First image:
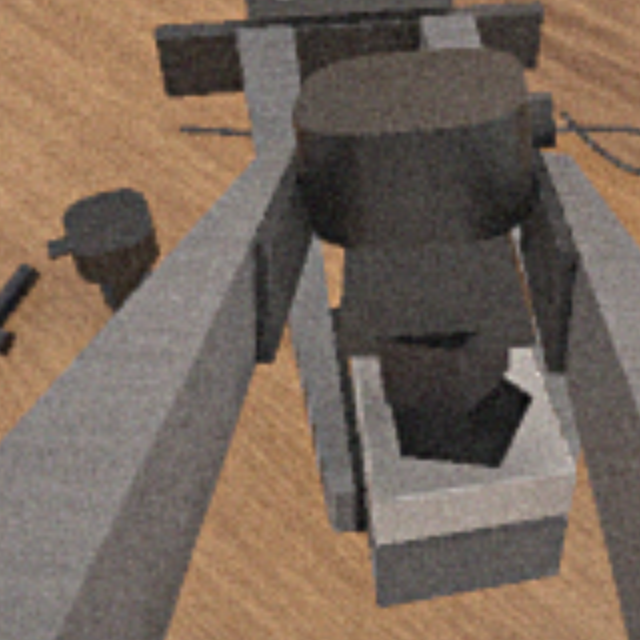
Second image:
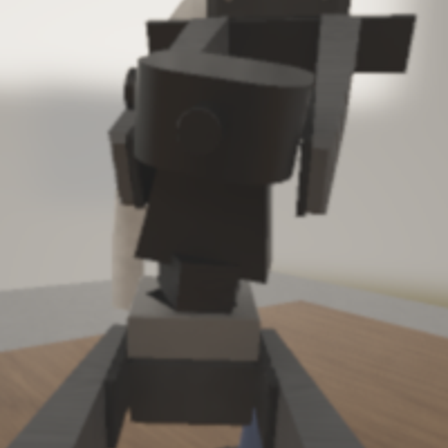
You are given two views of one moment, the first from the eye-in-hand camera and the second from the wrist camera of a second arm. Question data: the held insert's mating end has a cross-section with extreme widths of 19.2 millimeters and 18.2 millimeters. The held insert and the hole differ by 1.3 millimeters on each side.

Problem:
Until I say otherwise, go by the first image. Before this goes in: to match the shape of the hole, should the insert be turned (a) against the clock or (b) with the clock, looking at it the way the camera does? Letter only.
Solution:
a
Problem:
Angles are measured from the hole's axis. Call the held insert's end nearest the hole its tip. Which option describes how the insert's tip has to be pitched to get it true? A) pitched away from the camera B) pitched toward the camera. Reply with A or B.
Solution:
A
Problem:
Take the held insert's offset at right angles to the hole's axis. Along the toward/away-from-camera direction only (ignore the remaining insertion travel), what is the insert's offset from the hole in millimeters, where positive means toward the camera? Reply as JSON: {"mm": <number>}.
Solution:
{"mm": -4.1}
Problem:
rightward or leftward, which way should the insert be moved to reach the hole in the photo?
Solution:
rightward
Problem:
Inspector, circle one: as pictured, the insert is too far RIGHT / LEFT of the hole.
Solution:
Left
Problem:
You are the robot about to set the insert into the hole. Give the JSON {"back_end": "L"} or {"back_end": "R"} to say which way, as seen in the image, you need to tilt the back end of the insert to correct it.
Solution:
{"back_end": "R"}
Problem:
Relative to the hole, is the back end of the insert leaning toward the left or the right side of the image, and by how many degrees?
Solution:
Toward the left side, 7 degrees
